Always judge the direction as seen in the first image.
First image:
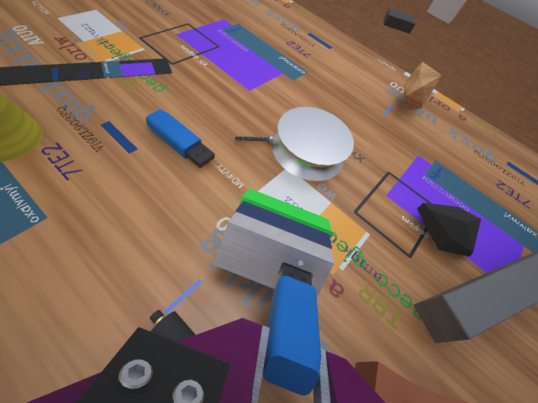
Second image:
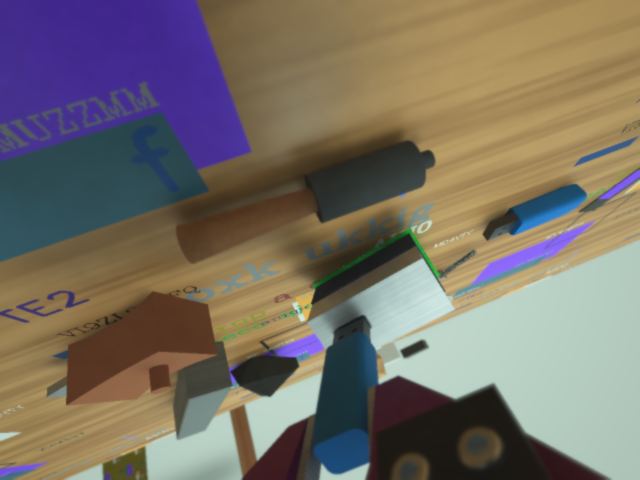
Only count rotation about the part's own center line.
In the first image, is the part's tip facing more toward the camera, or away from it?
away
